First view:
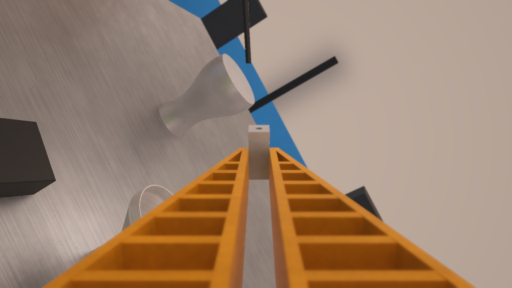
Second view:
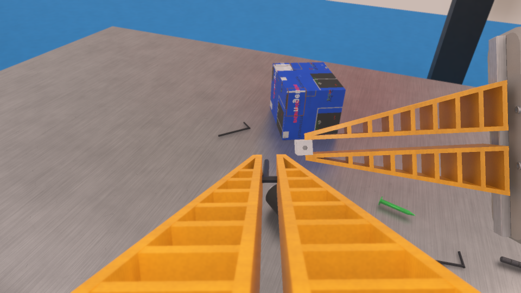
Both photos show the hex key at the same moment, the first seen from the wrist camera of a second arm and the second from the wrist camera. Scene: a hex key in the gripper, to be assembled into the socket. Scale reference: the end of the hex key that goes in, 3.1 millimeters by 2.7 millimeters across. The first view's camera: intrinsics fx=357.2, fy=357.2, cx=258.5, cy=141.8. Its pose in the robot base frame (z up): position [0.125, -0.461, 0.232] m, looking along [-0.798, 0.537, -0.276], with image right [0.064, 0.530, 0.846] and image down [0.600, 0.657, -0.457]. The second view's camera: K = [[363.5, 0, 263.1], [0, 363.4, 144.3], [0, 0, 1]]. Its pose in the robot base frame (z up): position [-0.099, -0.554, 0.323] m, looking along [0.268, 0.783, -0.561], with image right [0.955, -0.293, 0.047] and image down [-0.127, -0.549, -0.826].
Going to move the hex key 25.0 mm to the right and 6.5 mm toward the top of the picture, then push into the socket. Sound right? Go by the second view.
Not yet. Swing the hex key's tail end 3° toward the top of the picture, pivoting on its leading end. Turn it 2° anticlockwise, as seen from its tail end. Then make that move, and slide it straight in.
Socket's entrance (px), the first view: (259, 128)
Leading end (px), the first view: (248, 63)
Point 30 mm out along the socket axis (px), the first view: (259, 62)
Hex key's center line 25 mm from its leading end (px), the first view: (245, 9)
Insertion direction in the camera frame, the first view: [0.00, 0.94, 0.35]
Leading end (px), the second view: (266, 161)
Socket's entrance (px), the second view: (305, 147)
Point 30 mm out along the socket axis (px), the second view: (310, 150)
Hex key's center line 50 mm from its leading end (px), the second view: (265, 176)
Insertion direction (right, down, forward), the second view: [0.01, -0.04, 1.00]
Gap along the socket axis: 25.9 mm
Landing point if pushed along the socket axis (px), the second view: (266, 157)
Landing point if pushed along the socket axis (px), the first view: (249, 113)
